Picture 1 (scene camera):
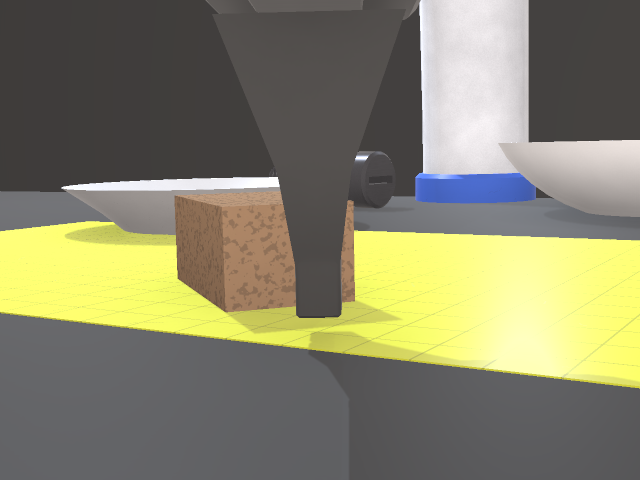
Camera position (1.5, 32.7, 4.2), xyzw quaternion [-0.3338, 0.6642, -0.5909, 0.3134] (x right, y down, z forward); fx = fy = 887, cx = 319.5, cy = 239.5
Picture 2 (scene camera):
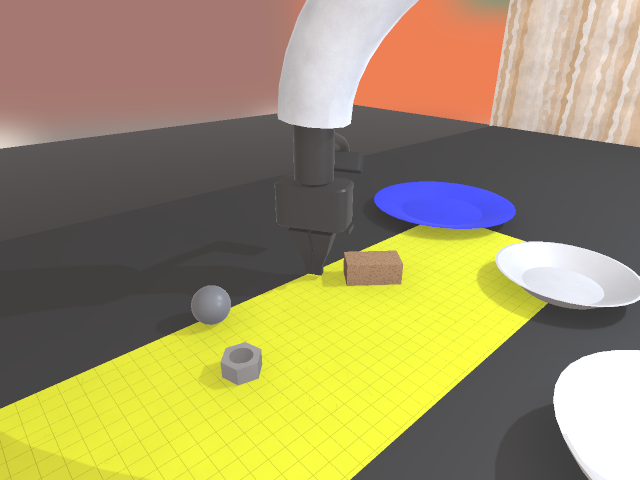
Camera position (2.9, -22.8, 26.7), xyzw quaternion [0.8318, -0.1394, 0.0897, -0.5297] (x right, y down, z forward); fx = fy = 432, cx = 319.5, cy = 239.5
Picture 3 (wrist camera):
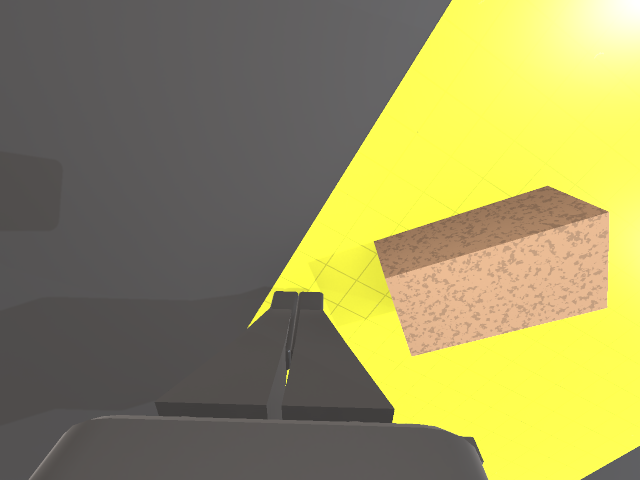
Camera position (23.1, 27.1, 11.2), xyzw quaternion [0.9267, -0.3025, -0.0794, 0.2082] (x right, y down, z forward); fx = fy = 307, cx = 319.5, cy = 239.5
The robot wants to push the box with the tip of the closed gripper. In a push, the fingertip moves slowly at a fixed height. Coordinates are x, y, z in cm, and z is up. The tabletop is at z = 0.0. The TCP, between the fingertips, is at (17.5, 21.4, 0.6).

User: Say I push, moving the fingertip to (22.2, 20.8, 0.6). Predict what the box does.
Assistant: It slides, and turns clockwise by about 20° (seen from above).
